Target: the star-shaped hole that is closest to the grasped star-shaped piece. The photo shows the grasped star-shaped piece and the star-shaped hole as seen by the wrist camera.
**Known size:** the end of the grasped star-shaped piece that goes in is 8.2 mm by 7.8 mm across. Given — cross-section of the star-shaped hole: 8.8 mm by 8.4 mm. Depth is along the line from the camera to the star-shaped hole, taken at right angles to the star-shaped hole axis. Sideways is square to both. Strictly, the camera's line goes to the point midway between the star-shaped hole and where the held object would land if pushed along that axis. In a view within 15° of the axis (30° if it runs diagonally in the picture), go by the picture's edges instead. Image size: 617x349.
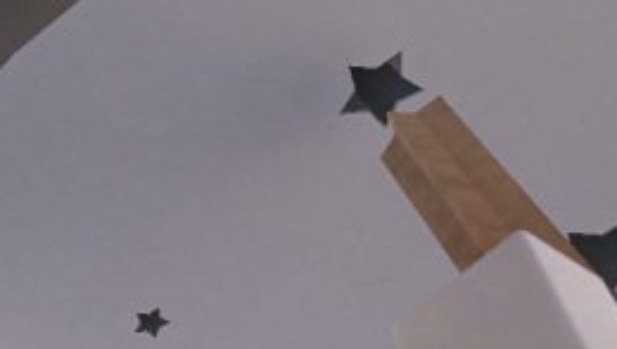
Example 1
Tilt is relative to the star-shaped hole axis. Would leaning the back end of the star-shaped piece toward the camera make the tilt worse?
Yes
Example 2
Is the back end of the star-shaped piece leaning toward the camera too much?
Yes
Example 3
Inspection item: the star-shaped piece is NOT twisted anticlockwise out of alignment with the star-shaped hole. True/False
False
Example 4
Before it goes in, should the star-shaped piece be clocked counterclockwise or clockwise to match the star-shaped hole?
clockwise
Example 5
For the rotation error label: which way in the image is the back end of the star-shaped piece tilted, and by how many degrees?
Left, 2.4°
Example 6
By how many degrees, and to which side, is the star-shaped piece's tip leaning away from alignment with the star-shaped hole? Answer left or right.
2.4 degrees, right
